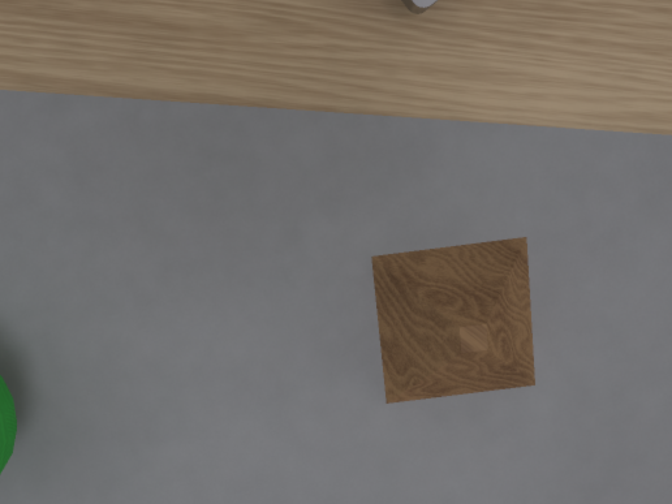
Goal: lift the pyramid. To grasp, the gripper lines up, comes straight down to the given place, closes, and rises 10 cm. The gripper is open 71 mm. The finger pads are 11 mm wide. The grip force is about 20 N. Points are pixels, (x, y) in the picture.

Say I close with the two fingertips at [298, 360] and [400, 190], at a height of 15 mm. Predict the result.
The fingers miss it, and close on air.
